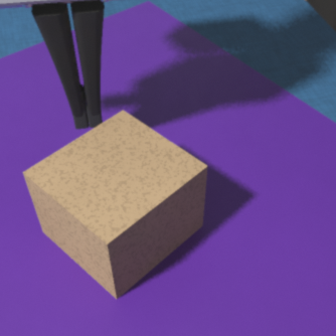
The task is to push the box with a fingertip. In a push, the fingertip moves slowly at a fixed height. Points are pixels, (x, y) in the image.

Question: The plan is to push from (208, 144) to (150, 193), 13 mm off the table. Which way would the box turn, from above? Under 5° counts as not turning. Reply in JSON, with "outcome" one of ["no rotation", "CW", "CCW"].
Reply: {"outcome": "no rotation"}
